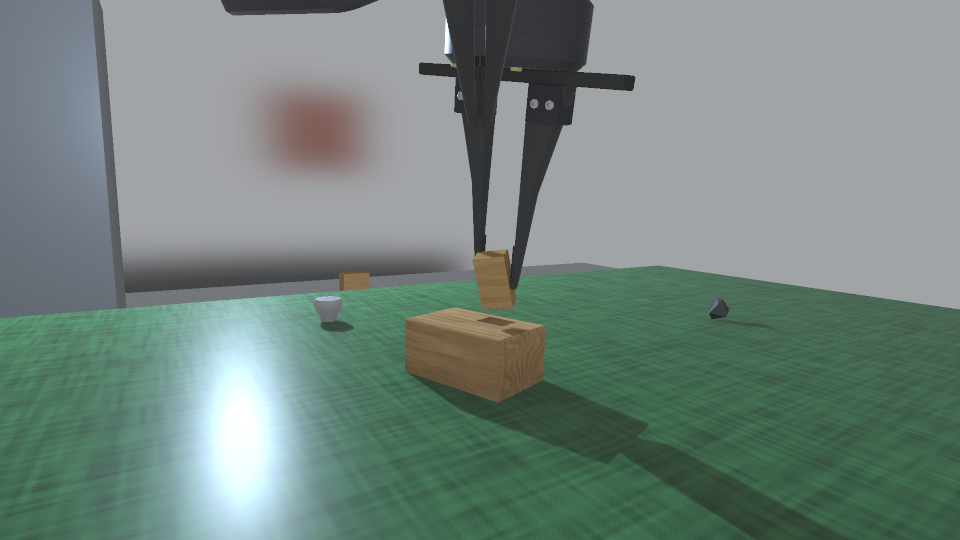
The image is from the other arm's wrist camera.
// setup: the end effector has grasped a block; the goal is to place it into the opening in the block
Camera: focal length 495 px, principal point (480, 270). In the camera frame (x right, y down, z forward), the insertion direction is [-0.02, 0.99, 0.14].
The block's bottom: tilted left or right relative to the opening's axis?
right
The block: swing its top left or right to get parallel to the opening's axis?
right
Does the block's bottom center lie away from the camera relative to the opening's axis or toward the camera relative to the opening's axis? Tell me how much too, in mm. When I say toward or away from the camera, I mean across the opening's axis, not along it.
Can't tell exactly from this view: somewhere between 6.0 mm toward and 5.0 mm away. A closer look or another angle would help.
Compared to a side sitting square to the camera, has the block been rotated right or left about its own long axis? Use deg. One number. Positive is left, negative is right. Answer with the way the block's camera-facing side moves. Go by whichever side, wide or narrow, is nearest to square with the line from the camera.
+15.5
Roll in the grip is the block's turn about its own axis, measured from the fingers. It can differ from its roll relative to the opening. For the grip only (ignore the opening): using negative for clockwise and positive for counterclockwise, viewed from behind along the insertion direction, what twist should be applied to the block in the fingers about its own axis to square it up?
-26.7°
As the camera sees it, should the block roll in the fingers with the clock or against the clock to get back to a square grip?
with the clock
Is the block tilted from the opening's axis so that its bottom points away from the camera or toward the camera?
away
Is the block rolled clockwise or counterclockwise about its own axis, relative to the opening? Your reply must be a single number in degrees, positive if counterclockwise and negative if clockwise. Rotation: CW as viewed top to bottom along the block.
+24.6
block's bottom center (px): (499, 304)
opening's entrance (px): (496, 321)
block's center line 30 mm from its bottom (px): (490, 255)
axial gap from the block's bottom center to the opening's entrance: 10.3 mm
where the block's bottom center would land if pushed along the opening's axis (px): (499, 322)
